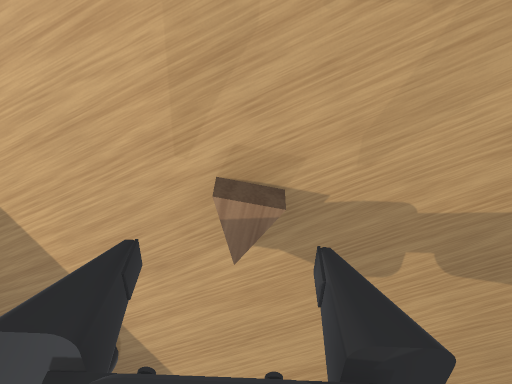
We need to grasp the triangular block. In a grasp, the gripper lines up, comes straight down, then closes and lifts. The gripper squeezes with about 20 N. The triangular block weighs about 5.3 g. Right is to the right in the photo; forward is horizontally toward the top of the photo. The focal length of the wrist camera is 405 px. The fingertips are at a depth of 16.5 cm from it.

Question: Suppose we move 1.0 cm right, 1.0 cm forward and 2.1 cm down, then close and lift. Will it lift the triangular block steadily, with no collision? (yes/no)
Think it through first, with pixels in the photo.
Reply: Open fingertips: (173, 200) and (336, 207)
Their height above the table: 0.9 cm
Way in: clear.
The fingers overlap it by 0.6 cm from their tips.
Width at the pads: 3.0 cm
Once gripped, the pads press on it about 5° from head-on.
Weight: about 5.3 g
Center of mass: (244, 214), 0.8 cm horizontally from the middle of where it's gripped
The pads can hold that.
Answer: yes
